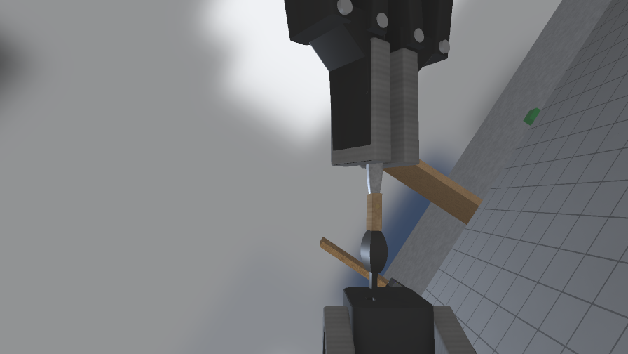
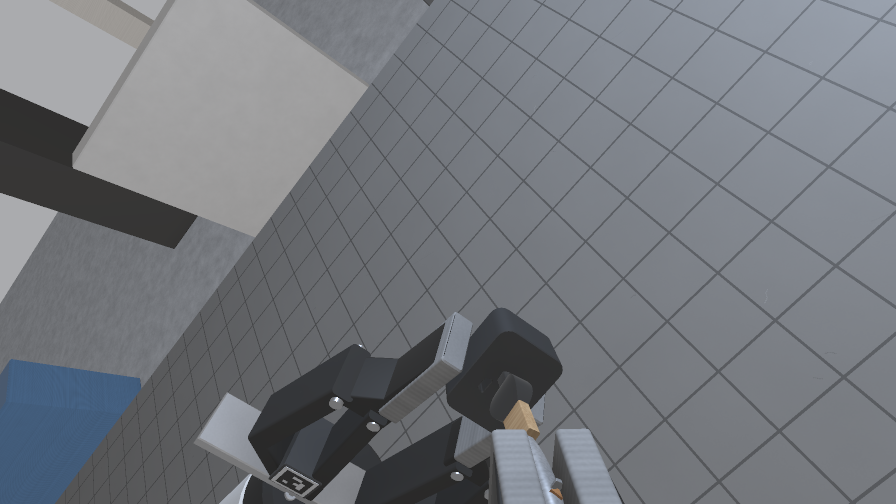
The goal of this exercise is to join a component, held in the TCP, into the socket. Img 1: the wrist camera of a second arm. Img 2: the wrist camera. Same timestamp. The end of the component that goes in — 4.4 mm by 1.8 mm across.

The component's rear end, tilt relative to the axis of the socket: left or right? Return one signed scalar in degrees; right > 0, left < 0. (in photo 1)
1
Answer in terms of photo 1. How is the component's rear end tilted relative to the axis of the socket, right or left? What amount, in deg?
1 deg right
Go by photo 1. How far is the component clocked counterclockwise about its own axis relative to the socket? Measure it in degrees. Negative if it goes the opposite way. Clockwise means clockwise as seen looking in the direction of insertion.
6
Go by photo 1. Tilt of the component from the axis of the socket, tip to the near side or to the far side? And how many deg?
2 deg to the near side
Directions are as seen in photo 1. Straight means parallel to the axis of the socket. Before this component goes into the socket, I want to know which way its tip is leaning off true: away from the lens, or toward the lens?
Toward the lens
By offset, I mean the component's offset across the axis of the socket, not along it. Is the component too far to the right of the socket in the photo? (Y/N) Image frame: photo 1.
Y
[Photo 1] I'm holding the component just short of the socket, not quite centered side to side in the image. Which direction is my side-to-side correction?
Leftward.
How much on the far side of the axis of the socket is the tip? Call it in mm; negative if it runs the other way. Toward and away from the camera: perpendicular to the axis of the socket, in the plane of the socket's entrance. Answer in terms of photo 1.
6
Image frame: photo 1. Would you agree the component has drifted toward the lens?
No
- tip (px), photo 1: (373, 288)
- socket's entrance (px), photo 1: (370, 298)
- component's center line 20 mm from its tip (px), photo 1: (373, 226)
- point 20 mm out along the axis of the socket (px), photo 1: (369, 233)
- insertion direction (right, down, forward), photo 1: [0.00, 1.00, -0.09]
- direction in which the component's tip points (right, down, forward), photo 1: [-0.03, 0.99, -0.12]
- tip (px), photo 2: (502, 376)
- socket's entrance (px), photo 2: (484, 384)
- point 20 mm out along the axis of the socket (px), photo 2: (492, 425)
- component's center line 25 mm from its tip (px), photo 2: (521, 428)
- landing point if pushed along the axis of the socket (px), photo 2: (501, 373)
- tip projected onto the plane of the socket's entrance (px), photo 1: (373, 294)
